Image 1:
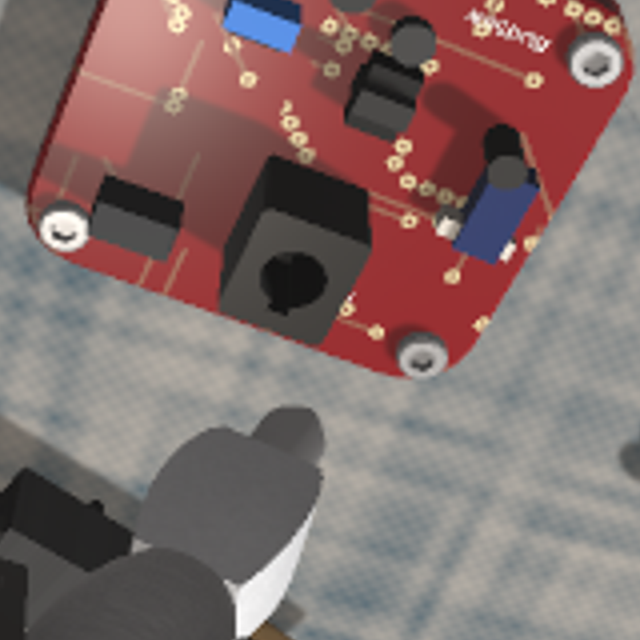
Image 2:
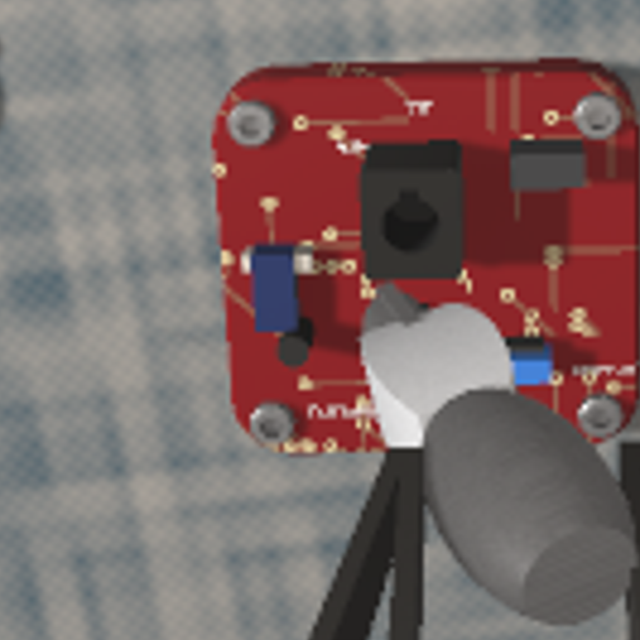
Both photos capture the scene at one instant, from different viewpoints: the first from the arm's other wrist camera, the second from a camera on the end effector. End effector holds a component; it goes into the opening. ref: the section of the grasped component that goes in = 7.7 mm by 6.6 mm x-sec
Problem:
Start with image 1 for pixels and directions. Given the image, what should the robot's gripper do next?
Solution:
Swing the component's rear end 19 degrees right and 8 degrees away from the camera, pivoting on its tip. Roll it 10 degrees clockwise, as seen from its rear end. Shift the component 2 mm left. Then guide it straight in.
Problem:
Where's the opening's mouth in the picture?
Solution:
(293, 279)
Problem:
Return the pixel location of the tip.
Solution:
(303, 422)
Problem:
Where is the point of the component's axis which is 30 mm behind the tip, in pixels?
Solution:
(175, 598)
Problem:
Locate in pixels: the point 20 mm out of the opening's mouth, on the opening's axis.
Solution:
(288, 396)
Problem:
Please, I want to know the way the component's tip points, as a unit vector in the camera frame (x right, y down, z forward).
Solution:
[0.43, -0.48, 0.76]
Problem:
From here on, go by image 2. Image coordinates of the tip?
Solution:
(384, 309)
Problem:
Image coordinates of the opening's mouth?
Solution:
(410, 225)
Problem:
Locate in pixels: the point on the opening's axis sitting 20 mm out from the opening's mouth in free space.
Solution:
(400, 291)
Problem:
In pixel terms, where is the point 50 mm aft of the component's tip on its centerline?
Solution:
(556, 544)
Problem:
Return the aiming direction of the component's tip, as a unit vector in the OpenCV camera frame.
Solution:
[-0.37, -0.25, 0.89]
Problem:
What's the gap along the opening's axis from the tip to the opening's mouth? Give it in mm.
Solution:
24 mm
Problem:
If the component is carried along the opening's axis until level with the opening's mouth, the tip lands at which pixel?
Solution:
(399, 229)
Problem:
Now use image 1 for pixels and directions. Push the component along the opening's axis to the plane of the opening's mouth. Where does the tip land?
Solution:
(307, 281)
